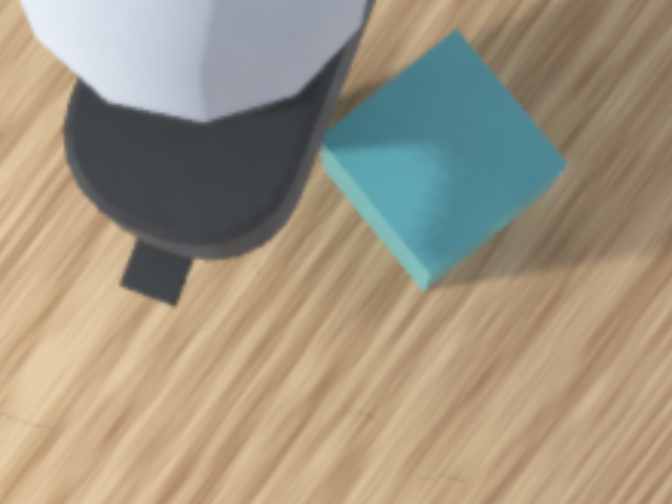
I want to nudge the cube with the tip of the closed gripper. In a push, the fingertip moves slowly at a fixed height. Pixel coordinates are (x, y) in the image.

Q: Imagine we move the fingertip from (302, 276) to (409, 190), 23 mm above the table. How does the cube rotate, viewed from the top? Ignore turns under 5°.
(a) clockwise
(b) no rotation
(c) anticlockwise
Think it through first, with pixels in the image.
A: In the image, it goes mostly right.
The center of mass is at (439, 166).
The push's line passes through the center of mass.
Pushing right, through the center of mass, slides it with almost no turn.
Answer: b
